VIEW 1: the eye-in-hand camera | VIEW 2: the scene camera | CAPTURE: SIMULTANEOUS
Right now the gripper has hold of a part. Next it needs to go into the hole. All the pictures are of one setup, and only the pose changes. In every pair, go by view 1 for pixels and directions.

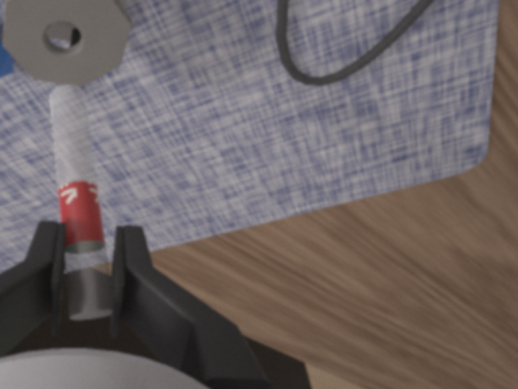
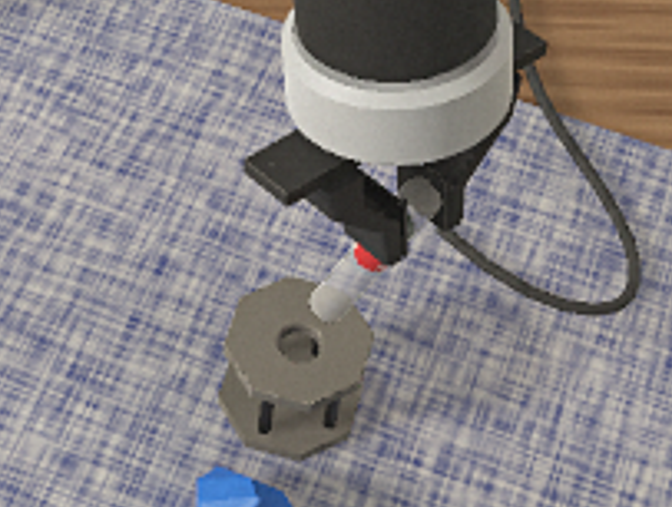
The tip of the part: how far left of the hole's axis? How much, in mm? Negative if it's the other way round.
-4.3
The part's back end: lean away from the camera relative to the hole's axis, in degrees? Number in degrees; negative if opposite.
+13
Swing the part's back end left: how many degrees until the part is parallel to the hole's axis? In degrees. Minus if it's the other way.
+11
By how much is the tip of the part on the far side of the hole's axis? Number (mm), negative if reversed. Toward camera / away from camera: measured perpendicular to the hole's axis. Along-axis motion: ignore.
+5.5
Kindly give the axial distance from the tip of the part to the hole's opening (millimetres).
27.7 mm

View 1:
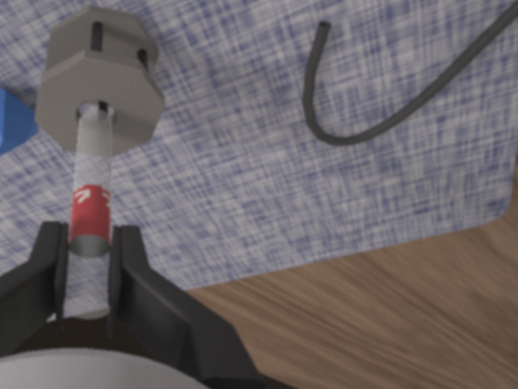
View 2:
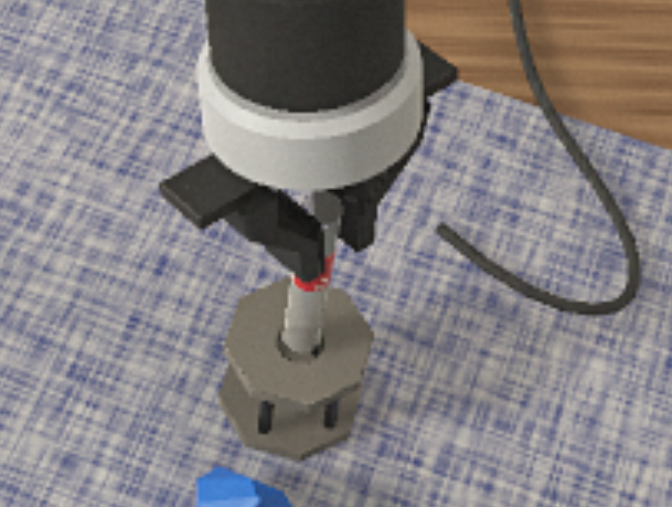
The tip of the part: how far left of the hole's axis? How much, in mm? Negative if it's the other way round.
0.0
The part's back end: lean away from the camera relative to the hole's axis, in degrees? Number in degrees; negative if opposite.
0
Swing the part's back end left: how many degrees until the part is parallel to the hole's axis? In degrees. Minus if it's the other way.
0
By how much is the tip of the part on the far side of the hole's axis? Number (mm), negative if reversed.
0.0
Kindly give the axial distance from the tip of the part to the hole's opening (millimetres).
2.7 mm

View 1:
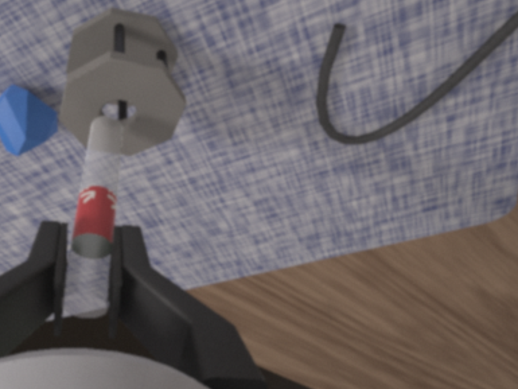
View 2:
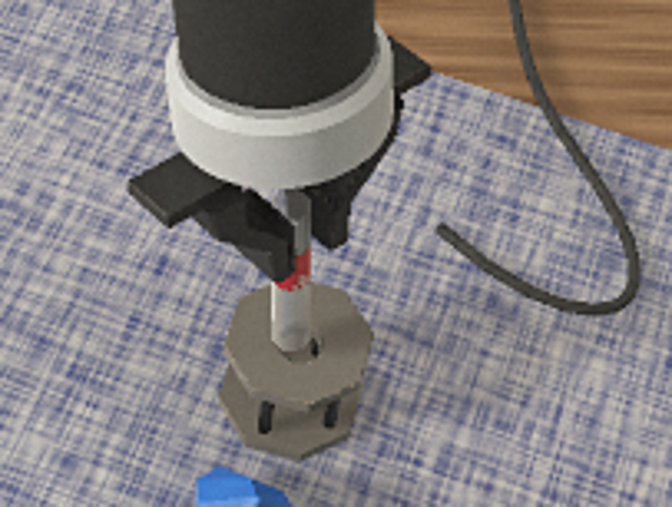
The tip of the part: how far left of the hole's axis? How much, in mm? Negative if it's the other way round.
+5.0
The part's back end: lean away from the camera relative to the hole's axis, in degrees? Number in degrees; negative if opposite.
-3
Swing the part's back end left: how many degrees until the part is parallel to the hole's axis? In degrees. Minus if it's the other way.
-4
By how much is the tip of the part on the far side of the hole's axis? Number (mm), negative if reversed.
-0.5
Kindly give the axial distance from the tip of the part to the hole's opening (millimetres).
7.8 mm

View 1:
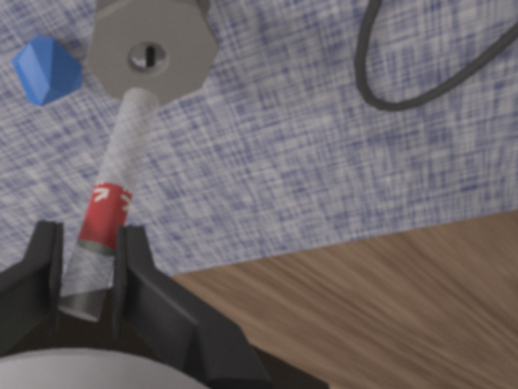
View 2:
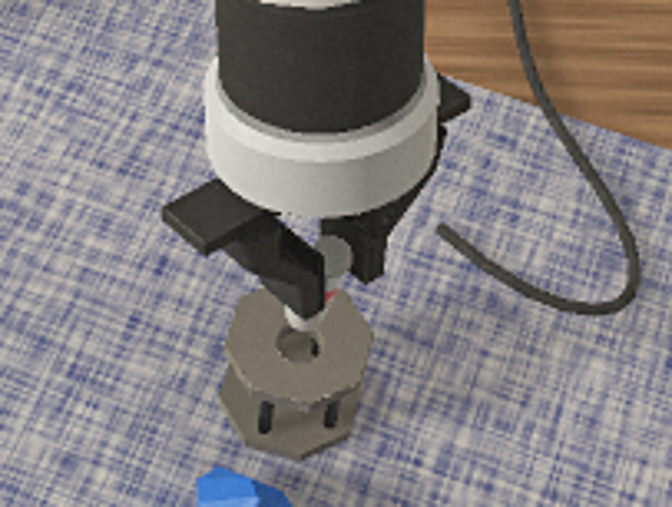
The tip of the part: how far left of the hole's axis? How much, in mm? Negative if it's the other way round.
+2.2
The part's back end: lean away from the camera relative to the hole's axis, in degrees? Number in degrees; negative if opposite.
+15
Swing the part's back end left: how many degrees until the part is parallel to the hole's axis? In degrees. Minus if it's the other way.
-13
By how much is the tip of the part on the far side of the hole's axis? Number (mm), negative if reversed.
+1.3
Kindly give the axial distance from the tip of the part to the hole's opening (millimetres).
23.2 mm

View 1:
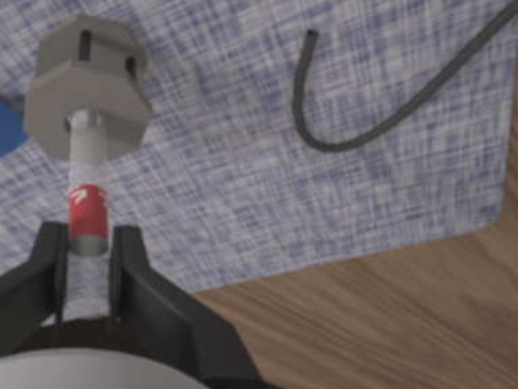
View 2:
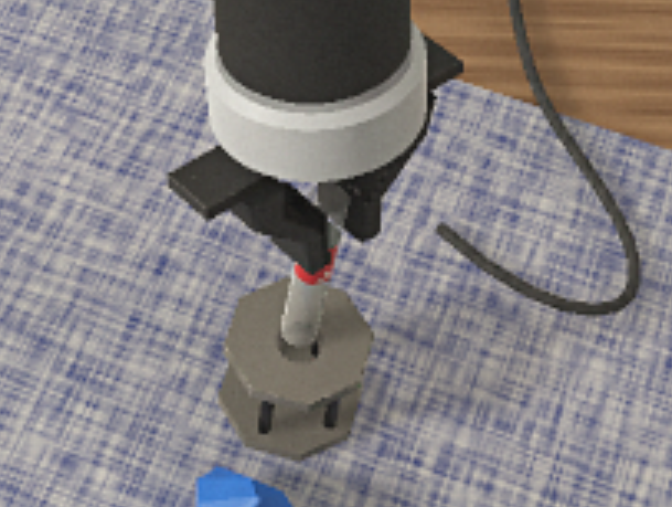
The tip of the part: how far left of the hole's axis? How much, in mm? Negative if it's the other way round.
-1.7
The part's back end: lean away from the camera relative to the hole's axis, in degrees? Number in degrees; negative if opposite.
0
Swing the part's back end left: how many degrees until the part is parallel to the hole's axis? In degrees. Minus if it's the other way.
+3
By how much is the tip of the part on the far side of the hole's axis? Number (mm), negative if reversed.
-3.4
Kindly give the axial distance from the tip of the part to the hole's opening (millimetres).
0.4 mm
